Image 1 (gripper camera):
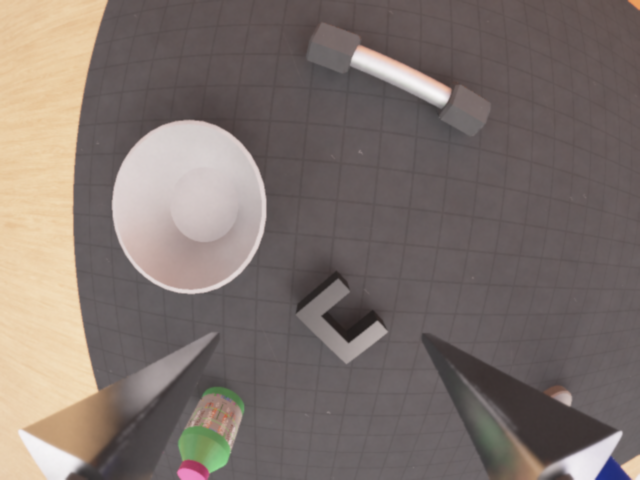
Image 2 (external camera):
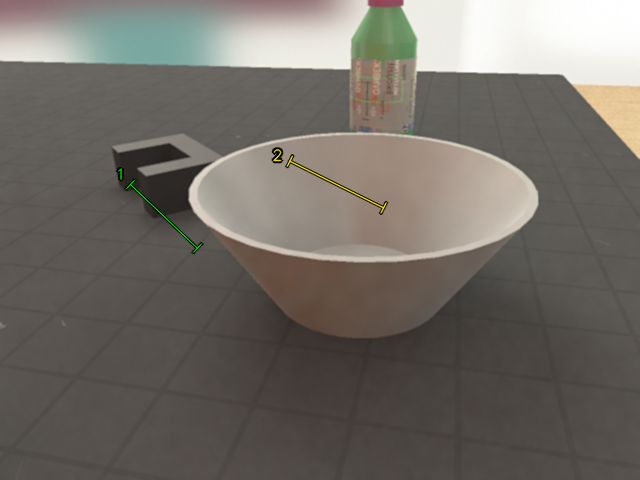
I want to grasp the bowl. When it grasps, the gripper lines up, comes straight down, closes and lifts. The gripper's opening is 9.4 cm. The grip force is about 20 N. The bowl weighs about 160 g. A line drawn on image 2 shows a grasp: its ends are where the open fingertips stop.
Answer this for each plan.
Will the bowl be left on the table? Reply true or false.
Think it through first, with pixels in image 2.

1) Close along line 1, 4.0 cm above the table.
Open fingertips: [130, 184] and [197, 248]
Way in: a finger hits the bowl at [198, 210].
Answer: true
